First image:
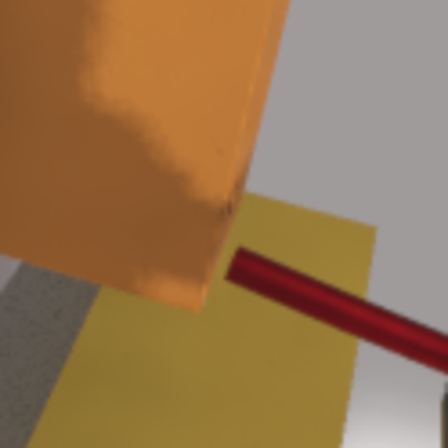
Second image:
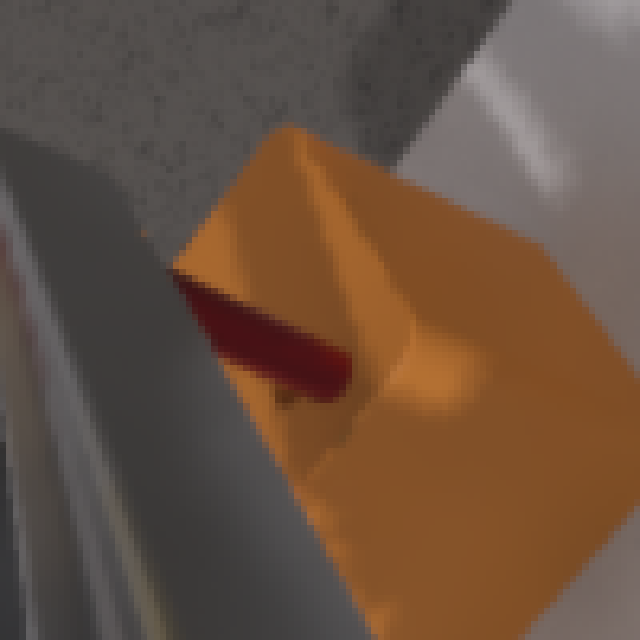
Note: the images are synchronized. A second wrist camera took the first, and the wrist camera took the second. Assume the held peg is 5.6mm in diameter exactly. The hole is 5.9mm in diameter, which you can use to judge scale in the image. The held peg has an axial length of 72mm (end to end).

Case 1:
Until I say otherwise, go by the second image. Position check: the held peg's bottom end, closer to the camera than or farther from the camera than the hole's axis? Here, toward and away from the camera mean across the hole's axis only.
Closer

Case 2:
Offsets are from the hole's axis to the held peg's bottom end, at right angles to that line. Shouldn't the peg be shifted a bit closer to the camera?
No

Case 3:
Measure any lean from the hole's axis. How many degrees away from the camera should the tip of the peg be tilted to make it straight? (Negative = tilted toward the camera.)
-8.7°

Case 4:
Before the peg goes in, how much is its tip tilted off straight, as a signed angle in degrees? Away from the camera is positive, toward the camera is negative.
+8.7°

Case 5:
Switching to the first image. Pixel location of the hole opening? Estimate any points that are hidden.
[231, 202]

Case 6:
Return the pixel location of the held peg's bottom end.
[232, 262]

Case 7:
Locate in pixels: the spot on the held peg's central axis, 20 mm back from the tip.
[356, 316]

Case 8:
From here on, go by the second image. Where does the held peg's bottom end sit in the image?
[330, 376]

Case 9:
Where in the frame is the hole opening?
[292, 378]

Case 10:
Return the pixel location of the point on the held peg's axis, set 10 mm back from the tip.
[263, 345]

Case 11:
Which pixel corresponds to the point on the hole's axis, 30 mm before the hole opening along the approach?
[54, 280]

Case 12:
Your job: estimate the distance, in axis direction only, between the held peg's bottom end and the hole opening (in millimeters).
3

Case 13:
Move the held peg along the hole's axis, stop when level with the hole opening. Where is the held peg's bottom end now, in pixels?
[350, 384]

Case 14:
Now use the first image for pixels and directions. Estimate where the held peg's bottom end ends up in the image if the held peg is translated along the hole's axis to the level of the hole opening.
[214, 257]
